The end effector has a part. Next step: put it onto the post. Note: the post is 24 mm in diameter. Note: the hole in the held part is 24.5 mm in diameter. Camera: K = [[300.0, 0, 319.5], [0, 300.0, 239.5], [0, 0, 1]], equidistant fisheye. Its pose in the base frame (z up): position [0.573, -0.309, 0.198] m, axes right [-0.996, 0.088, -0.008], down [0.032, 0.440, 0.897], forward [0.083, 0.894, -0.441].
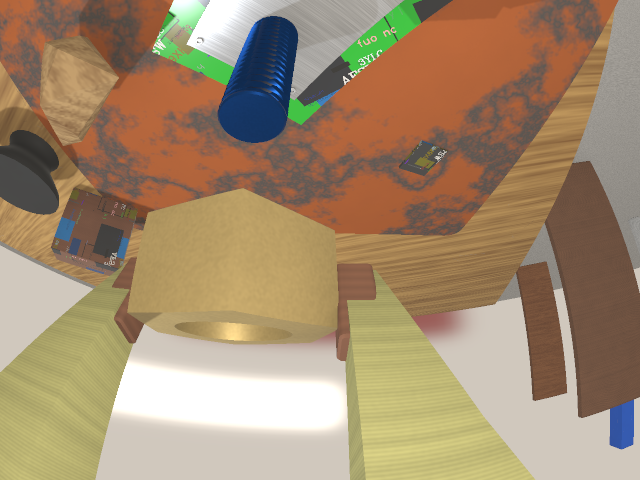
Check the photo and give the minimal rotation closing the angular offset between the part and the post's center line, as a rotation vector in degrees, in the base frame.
[0, 2, 0]
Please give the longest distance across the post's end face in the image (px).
65 px
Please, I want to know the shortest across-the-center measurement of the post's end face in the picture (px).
48 px
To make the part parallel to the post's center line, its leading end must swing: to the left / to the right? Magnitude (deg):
Right, 1.9°
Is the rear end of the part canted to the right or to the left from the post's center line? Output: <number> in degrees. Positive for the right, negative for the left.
1.9
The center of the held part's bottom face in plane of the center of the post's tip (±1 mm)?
No
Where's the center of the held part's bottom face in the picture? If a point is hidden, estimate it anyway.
(239, 243)
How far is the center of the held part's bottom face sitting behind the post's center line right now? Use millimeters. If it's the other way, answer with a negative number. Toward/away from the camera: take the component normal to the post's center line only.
-4.8
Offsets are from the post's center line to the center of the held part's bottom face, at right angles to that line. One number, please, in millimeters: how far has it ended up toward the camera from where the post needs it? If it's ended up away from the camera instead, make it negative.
+4.8 mm
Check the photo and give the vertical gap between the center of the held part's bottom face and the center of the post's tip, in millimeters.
46.2 mm
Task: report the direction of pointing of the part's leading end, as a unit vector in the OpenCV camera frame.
[-0.03, -0.90, 0.44]
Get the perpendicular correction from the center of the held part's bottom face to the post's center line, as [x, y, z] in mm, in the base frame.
[4.6, 3.3, 0.0]
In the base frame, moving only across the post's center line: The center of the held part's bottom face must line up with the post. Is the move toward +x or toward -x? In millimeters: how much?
+x, 4.6 mm
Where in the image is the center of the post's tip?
(251, 120)
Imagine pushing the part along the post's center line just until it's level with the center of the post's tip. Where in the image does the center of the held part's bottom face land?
(262, 111)
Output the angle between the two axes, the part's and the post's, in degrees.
2.1°
